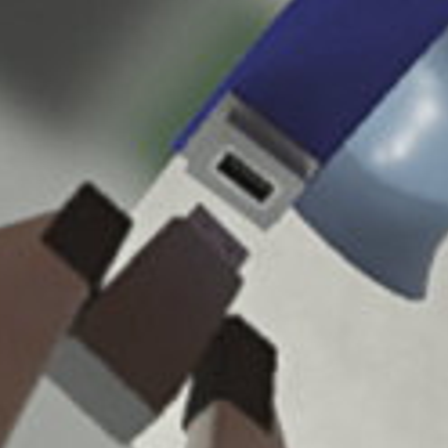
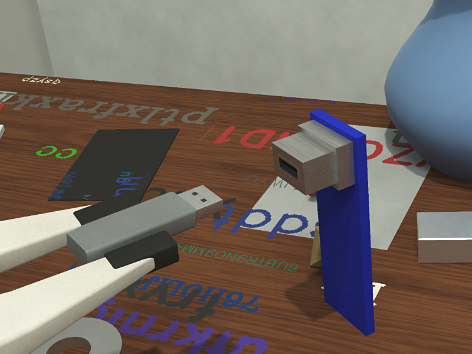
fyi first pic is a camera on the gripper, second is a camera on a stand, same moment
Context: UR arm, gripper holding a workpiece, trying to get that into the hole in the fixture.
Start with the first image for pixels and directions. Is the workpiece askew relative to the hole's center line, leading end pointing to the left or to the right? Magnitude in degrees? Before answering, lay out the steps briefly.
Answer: Leading end at x=217, y=235
50 mm back along its center line: x=106, y=380
If it were straight, that would be at x=172, y=395
The difference has a component of 67.8 px to the left
At about 8.93 px/mm, that's 67.8 / 8.93 = 7.6 mm
Its rear end leans asin(7.6 / 50) = 9° that way, so its leading end points to the right
Final answer: 9° right
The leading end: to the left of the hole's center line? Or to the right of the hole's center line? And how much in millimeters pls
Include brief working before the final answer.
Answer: Leading end at x=217, y=235, hole at x=245, y=178
Gap along the axis ≈ 32.3 mm
Pushed straight in, it lands at x=234, y=177
Its miss has a component of 10.7 px to the left
Scale that way ≈ 5.03 px/mm
Offset = 10.7 / 5.03 = 2.1 mm
Final answer: 2.1 mm left
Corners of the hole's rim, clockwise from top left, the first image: x=228, y=149, x=277, y=187, x=262, y=205, x=213, y=168
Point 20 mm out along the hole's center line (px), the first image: x=237, y=211
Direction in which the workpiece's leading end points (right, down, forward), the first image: [0.14, -0.38, 0.92]
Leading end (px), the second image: x=212, y=197
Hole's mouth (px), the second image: x=288, y=168
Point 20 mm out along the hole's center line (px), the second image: x=241, y=186
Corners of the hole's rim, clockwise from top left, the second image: x=278, y=156, x=297, y=169, x=298, y=180, x=279, y=168
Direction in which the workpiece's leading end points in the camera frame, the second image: [0.80, -0.31, 0.52]
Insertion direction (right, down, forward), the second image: [0.86, -0.33, 0.39]
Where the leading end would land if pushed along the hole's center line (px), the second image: x=290, y=167
